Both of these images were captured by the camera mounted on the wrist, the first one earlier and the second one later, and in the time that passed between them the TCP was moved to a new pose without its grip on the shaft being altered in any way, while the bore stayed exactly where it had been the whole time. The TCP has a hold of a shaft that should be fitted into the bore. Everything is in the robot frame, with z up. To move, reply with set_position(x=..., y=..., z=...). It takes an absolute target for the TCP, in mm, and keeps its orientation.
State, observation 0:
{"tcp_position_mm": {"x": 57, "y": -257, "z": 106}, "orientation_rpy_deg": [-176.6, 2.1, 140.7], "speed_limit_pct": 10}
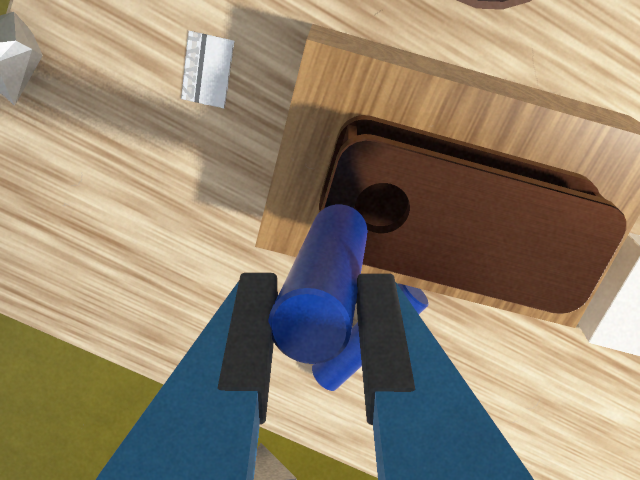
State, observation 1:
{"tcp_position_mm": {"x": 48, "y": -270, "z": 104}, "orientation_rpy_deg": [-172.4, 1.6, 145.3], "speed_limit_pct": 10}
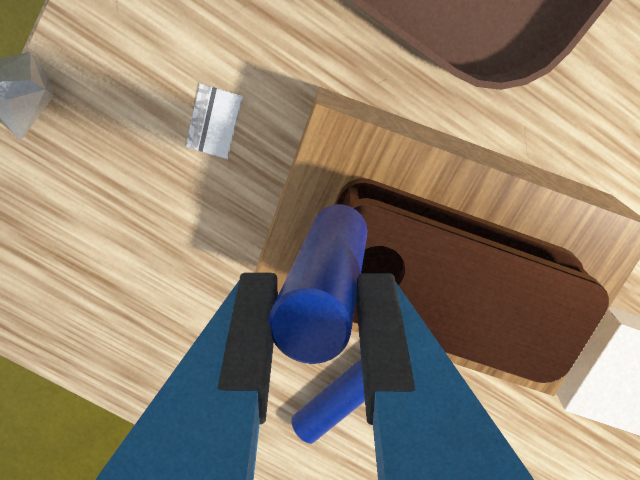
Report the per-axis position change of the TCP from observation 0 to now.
{"x": -9, "y": -13, "z": -2}
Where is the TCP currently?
{"x": 48, "y": -270, "z": 104}
